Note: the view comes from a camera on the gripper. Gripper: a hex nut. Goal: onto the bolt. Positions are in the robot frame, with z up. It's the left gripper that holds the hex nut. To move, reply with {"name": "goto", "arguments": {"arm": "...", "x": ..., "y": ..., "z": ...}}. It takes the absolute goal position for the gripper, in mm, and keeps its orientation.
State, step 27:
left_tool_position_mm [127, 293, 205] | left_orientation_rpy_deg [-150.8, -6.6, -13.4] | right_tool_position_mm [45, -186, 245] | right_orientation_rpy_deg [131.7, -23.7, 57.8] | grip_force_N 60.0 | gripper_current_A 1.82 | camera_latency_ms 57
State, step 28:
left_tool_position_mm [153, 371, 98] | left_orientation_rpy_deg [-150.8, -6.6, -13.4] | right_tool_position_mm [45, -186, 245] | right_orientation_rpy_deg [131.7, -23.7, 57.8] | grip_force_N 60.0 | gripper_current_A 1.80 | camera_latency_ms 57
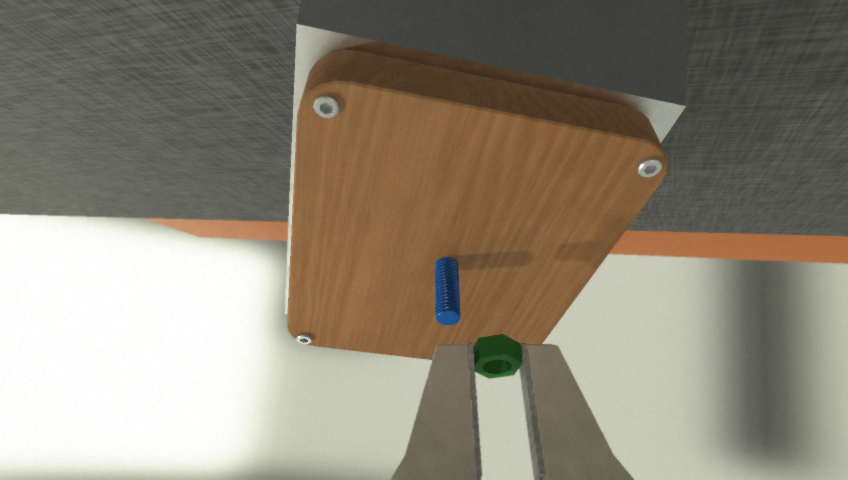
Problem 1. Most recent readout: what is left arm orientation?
[-150.8, -6.6, -13.4]
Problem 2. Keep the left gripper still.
{"name": "goto", "arguments": {"arm": "left", "x": 153, "y": 371, "z": 98}}
